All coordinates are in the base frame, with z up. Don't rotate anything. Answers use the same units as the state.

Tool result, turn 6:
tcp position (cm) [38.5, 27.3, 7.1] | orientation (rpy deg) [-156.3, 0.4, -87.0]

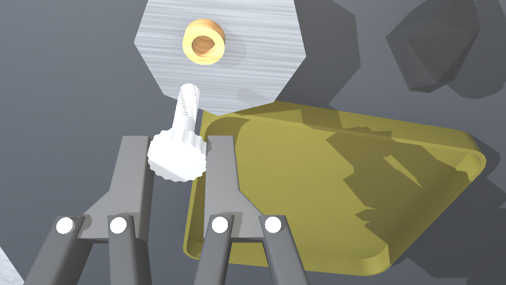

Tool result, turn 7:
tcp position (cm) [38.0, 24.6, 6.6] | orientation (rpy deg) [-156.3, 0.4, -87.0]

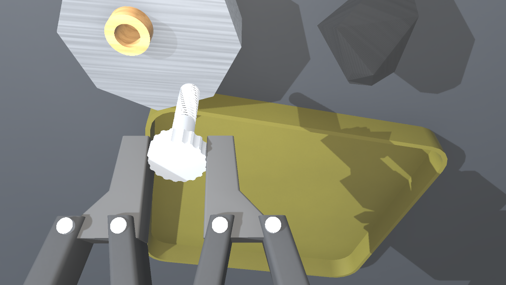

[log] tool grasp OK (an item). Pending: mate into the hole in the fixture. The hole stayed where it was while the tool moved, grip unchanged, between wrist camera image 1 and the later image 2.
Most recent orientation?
[-156.3, 0.4, -87.0]

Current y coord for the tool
24.6
